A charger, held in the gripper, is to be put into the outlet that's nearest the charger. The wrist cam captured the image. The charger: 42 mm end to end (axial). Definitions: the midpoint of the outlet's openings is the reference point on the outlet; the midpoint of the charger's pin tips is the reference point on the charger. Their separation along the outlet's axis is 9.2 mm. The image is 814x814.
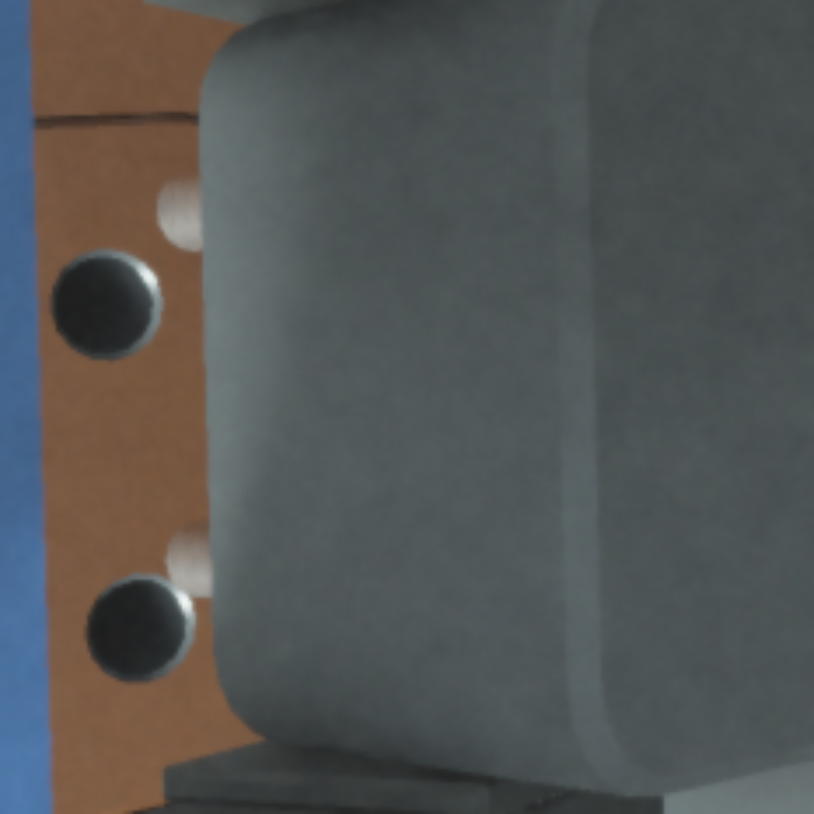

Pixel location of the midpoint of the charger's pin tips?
(190, 384)
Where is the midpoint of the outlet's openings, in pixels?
(124, 467)
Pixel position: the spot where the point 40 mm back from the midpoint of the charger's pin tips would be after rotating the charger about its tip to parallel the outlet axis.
(531, 396)
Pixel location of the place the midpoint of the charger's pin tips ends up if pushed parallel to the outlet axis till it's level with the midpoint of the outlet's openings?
(136, 382)
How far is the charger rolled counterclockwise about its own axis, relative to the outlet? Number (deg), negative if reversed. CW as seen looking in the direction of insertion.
-4.9
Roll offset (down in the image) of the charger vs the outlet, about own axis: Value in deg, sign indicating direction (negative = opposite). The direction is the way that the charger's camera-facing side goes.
-4.9
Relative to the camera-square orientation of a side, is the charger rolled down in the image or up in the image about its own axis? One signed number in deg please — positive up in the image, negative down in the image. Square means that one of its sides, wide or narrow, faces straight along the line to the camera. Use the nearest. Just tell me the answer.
0.0
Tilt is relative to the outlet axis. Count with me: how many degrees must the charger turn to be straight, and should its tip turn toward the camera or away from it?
15.2 degrees, away from the camera.
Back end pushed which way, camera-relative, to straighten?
Toward the camera.
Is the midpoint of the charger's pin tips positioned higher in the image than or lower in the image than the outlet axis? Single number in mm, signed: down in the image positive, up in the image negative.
-5.0
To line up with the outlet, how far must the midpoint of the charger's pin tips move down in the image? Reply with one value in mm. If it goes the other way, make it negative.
5.0
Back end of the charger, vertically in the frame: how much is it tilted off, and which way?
2.9°, up
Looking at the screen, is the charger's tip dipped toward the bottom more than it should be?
Yes
